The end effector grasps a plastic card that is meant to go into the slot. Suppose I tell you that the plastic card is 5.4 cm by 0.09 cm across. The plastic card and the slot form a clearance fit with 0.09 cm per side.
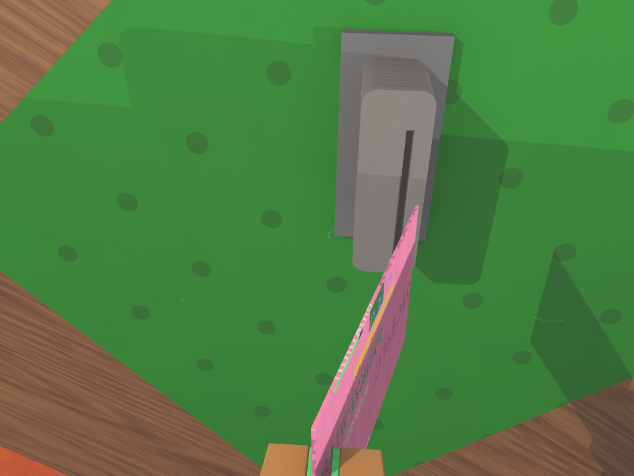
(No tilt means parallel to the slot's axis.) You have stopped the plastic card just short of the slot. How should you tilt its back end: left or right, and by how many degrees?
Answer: Right, 16.1°
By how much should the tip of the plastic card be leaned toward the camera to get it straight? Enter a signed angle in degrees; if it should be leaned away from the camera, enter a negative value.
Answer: 3.1°
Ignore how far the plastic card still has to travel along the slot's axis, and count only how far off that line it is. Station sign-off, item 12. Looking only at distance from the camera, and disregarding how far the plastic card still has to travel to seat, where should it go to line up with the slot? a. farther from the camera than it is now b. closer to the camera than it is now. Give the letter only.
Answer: b
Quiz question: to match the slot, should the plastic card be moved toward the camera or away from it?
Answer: Toward it
